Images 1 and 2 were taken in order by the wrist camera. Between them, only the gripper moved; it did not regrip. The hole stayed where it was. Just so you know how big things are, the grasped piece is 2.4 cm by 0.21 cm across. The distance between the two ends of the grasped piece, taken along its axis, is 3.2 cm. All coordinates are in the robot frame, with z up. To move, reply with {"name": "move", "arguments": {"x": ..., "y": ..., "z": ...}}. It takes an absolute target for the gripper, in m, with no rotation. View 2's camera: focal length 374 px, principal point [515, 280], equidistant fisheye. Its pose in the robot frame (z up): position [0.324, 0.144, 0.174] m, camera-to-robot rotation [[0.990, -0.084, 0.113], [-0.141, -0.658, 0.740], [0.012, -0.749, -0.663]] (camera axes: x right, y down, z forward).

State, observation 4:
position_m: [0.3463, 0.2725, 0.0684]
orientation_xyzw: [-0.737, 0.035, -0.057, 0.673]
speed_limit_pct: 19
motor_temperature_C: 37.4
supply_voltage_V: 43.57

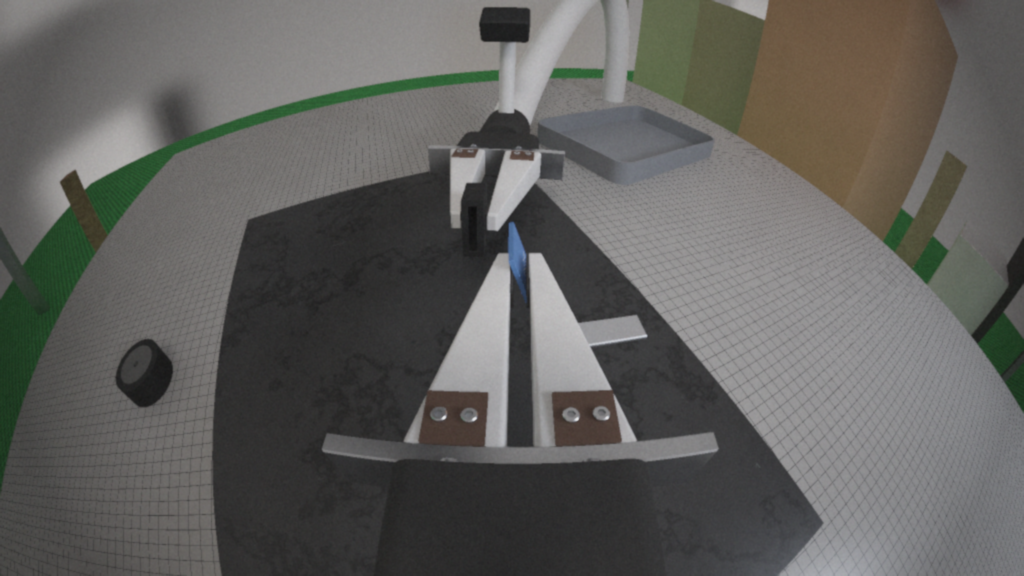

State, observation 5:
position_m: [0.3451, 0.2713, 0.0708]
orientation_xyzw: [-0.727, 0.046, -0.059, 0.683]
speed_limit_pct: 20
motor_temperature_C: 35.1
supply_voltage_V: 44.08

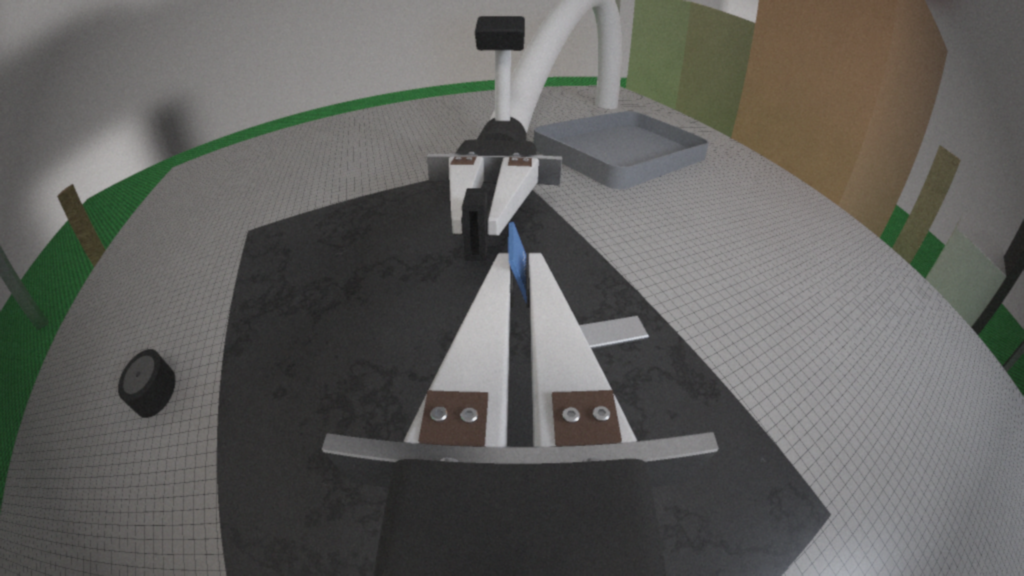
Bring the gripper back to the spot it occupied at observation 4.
{"name": "move", "arguments": {"x": 0.3463, "y": 0.2725, "z": 0.0684}}
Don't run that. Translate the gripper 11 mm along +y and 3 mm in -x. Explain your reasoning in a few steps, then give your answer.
Now at [0.3451, 0.2713, 0.0708]
Move by [-0.0030, 0.0110, 0.0000]
x: 0.3451 - 0.0030 = 0.3421
y: 0.2713 + 0.0110 = 0.2823
z: 0.0708 + 0.0000 = 0.0708
Answer: {"name": "move", "arguments": {"x": 0.3421, "y": 0.2823, "z": 0.0708}}
